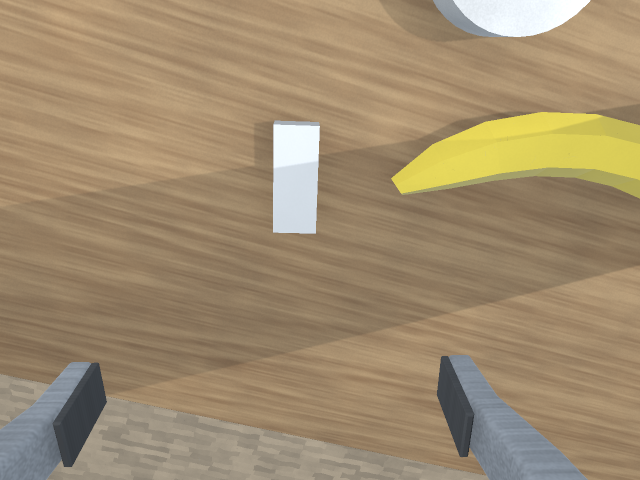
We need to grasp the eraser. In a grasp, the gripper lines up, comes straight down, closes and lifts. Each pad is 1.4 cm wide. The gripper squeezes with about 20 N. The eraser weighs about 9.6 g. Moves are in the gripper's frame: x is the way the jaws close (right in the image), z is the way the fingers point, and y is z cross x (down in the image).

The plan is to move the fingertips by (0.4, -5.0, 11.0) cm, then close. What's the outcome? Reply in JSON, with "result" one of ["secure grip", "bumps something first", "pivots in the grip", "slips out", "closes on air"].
{"result": "secure grip"}

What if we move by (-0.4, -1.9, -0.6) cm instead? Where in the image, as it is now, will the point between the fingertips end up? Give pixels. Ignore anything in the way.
(254, 333)

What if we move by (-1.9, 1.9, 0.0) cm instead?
(213, 430)

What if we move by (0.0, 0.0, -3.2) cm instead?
(264, 468)

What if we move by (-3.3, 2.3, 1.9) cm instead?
(181, 399)

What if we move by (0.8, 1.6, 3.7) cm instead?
(301, 350)

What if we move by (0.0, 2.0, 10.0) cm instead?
(285, 283)
